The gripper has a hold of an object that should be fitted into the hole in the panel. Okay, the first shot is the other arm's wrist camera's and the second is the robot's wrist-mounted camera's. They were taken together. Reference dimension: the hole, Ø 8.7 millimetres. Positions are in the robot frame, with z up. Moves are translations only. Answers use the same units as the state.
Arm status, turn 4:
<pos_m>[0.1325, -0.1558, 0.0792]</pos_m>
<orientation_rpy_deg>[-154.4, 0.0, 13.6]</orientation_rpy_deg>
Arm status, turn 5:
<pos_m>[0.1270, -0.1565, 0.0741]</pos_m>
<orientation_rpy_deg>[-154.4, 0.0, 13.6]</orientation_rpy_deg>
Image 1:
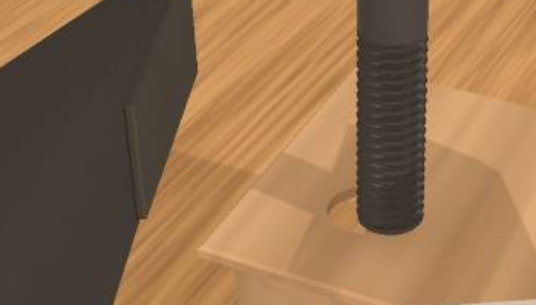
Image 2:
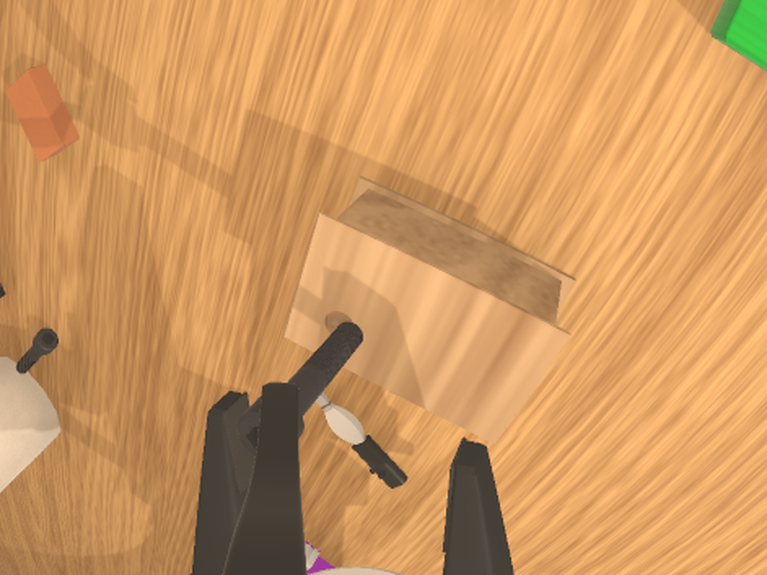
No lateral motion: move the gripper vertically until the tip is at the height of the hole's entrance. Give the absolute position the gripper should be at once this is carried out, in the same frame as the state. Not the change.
[0.1270, -0.1565, 0.0736]
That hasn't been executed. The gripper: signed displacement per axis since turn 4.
[-0.0055, -0.0007, -0.0051]
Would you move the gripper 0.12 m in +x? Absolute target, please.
[0.2470, -0.1565, 0.0741]
